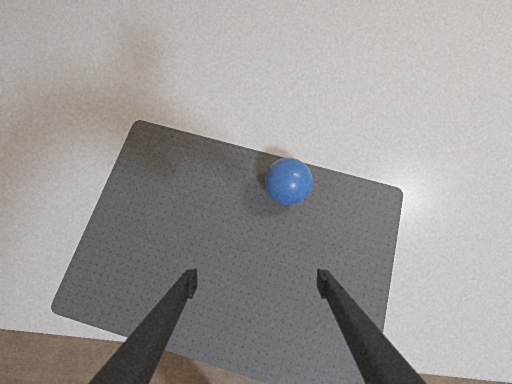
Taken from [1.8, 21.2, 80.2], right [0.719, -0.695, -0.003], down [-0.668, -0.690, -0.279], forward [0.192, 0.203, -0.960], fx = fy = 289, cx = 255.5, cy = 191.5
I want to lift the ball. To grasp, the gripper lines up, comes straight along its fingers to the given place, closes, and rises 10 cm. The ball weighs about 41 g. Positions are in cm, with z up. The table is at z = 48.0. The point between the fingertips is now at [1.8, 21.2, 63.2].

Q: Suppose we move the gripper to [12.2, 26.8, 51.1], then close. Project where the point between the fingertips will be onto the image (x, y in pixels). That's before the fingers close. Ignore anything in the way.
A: [290, 167]

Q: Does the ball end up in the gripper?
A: Yes.

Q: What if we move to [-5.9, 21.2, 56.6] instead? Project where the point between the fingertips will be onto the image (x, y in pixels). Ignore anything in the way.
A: [180, 353]

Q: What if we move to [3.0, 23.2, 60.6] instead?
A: [248, 241]
